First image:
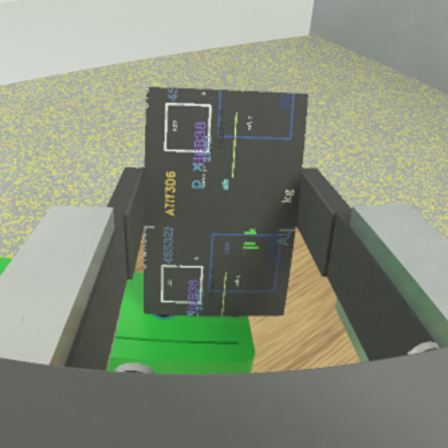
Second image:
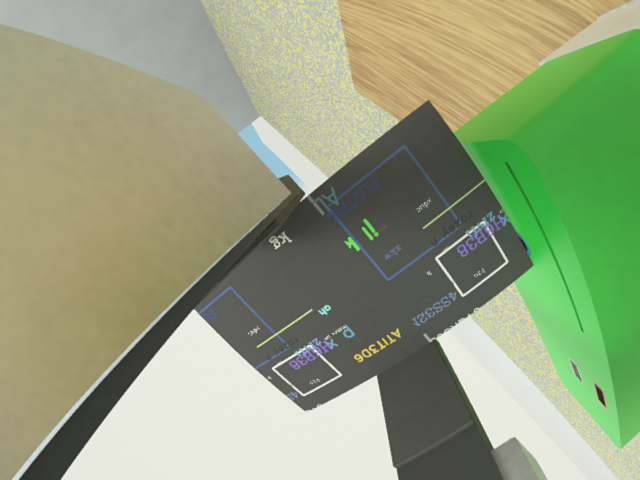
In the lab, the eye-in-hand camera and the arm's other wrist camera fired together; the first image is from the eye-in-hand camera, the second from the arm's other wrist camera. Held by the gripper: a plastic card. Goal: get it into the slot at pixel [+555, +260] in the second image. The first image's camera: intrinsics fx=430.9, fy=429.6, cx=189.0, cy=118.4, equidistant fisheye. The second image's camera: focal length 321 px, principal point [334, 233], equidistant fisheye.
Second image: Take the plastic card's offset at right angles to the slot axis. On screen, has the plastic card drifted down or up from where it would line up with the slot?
Up

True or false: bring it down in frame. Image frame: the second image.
True

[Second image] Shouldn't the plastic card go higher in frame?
No

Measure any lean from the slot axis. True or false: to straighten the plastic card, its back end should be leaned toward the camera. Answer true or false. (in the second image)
true

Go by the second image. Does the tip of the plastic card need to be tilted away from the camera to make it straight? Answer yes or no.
yes

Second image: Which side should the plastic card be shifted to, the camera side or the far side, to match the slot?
The camera side, 3.5 mm.
